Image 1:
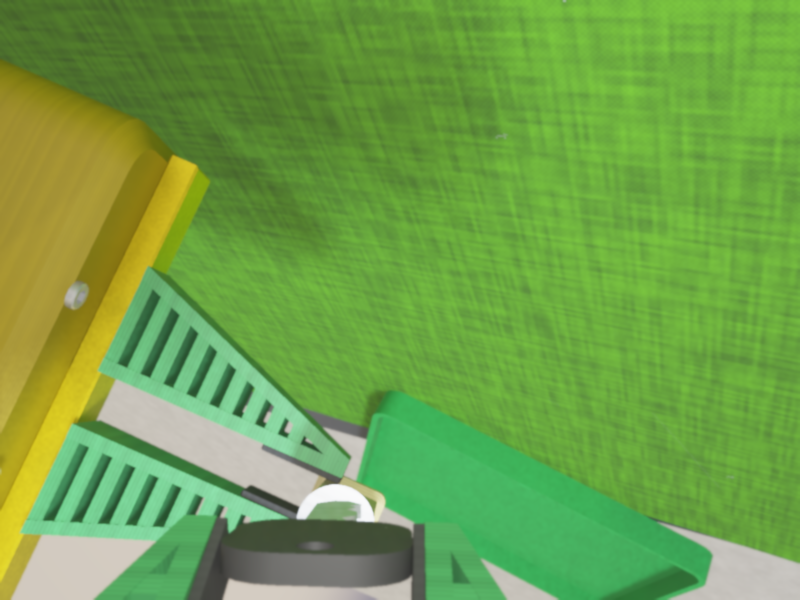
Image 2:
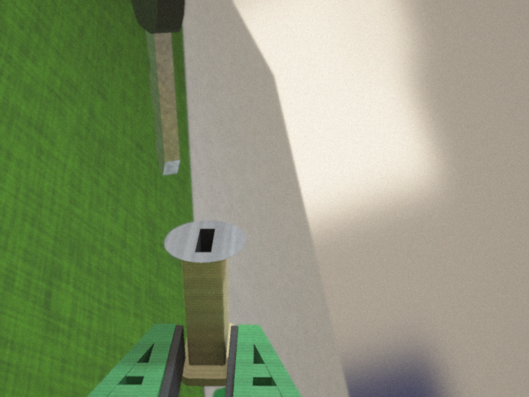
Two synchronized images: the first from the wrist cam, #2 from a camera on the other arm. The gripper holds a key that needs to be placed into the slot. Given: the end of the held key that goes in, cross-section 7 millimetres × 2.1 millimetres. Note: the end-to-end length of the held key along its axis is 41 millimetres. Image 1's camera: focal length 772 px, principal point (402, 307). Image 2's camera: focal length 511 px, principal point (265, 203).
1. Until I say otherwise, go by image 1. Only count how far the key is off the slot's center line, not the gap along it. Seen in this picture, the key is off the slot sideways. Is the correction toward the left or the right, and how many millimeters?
Toward the left, 2 mm
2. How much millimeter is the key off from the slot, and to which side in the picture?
2 mm to the right
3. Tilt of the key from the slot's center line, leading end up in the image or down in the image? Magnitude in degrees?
0 degrees
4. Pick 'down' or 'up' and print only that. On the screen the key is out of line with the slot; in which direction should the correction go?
down
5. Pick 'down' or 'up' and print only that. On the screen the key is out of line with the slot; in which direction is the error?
up
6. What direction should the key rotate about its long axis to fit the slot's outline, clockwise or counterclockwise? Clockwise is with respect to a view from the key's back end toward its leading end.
Clockwise
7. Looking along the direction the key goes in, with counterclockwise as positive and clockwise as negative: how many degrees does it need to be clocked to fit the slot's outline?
-22°
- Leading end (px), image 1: (341, 507)
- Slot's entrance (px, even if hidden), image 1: (335, 524)
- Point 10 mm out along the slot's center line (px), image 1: (329, 536)
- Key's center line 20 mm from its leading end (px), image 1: (329, 531)
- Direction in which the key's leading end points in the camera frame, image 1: [0.00, 0.11, 0.99]
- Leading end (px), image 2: (168, 171)
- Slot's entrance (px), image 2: (205, 240)
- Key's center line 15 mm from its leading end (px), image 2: (160, 69)
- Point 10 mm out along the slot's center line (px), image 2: (202, 183)
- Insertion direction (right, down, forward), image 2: [-0.02, 0.89, 0.45]
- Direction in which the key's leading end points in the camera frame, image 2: [-0.01, 0.89, 0.45]
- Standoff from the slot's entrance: 12 mm
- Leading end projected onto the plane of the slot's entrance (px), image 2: (173, 239)
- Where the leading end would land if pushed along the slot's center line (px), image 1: (347, 496)
